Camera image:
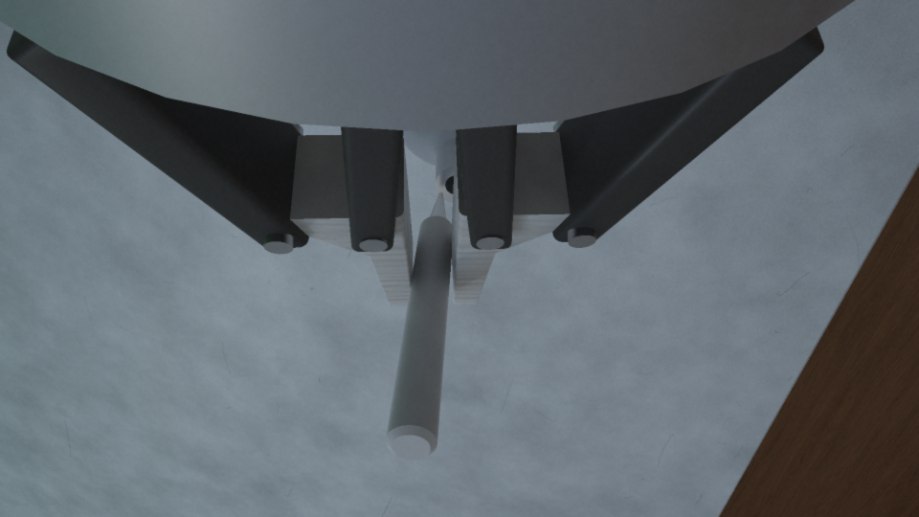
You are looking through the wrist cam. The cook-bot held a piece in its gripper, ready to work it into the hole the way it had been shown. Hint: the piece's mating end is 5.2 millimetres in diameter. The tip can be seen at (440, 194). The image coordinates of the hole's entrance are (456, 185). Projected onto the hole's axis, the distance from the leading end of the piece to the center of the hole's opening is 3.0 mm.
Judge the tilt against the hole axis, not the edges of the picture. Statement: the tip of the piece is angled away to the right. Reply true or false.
true
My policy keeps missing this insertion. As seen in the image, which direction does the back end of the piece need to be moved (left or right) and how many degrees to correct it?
Right, 3.5 degrees
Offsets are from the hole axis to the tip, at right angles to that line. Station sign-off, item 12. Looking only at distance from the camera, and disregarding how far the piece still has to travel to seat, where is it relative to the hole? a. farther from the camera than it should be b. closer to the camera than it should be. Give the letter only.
a
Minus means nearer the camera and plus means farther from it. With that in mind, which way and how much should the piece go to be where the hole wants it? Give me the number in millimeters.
-0.9 mm
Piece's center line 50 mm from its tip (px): (425, 323)
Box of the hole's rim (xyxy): [445, 175, 467, 194]
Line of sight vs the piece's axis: 29.7 deg
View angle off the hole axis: 28.7 deg
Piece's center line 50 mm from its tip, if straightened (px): (441, 324)
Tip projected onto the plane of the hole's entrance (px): (440, 188)
